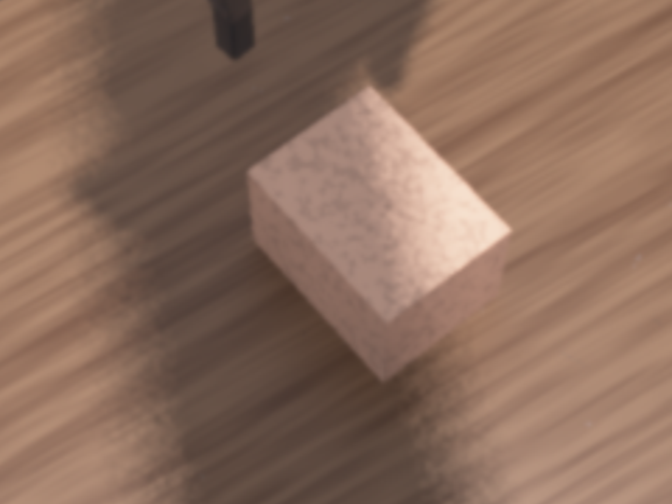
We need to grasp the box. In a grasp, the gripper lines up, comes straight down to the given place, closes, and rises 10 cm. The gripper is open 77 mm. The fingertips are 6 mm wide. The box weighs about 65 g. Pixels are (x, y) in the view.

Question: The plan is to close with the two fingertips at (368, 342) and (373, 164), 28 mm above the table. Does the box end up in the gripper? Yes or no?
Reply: No
